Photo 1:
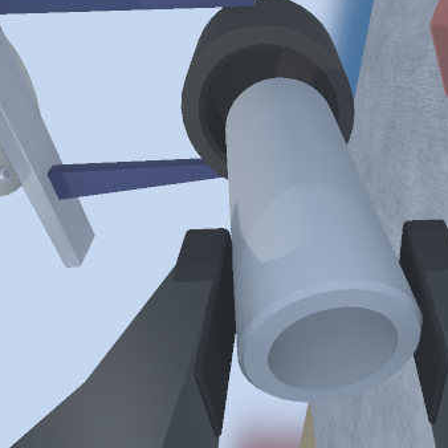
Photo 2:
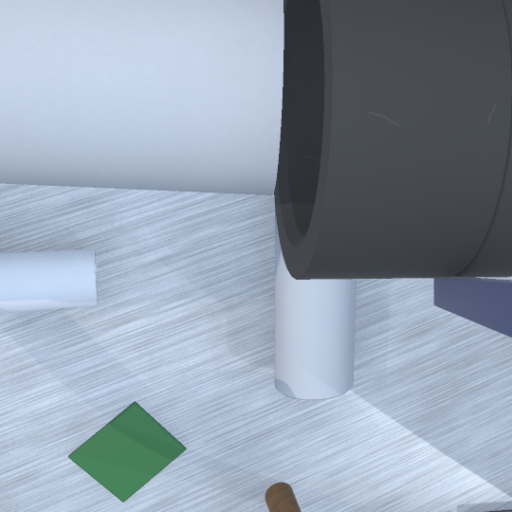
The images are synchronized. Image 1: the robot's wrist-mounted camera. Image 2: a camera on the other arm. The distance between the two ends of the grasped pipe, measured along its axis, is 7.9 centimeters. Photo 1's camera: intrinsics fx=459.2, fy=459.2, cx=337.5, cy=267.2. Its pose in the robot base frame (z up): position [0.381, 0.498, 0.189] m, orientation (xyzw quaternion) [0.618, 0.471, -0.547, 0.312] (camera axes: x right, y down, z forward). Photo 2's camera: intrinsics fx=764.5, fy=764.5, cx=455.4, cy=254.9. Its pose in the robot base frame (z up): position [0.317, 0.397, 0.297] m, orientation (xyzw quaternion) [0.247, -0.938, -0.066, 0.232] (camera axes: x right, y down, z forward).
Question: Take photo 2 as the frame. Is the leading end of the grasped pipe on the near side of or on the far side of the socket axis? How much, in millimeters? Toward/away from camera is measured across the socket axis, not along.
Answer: far side, 3.4 mm

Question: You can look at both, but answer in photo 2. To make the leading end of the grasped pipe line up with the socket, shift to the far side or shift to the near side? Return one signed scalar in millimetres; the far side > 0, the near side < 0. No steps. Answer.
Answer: -3.4

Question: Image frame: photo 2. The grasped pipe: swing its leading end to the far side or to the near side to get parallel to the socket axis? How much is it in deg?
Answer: far side, 4.5°

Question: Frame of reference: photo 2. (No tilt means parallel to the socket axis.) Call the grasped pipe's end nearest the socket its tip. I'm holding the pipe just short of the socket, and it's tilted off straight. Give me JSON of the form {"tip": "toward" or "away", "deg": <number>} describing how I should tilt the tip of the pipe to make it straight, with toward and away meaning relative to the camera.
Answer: {"tip": "away", "deg": 4.5}
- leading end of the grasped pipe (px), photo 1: (281, 132)
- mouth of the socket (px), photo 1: (270, 118)
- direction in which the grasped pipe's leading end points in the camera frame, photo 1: [-0.20, -0.67, 0.72]
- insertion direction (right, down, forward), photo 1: [-0.12, -0.66, 0.74]
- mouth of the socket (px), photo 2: (296, 109)
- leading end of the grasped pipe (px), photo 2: (275, 88)
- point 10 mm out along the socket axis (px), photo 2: (223, 104)
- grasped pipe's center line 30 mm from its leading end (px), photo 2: (45, 69)
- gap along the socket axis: 2.6 mm
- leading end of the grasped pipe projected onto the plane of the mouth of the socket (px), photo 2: (292, 89)
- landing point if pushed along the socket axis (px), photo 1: (281, 128)
